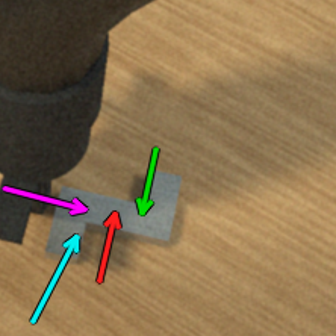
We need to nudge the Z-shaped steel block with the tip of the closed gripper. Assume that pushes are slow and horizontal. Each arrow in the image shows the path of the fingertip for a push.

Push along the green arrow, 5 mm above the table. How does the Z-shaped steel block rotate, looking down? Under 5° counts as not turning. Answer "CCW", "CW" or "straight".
CW
